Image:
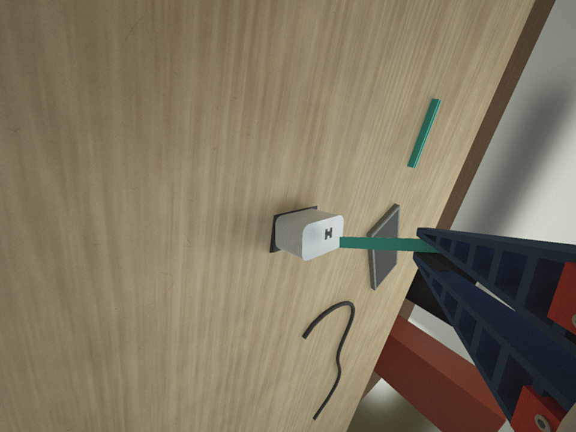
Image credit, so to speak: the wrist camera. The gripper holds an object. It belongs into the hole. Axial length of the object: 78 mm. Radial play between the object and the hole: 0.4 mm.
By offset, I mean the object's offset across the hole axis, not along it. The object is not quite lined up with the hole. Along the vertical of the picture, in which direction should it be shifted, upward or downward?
Upward
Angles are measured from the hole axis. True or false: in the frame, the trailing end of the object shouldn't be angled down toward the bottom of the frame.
False
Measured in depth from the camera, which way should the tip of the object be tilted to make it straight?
Away from the camera
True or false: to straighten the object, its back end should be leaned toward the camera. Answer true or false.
true
